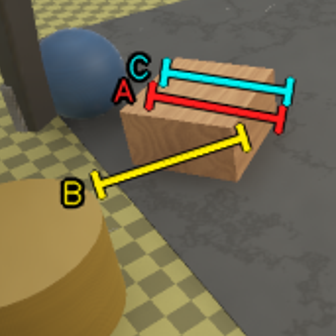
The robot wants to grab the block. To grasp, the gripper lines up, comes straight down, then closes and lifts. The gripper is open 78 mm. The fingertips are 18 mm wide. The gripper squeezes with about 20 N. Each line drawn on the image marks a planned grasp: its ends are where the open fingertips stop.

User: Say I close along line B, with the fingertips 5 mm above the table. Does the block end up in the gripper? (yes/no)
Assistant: no
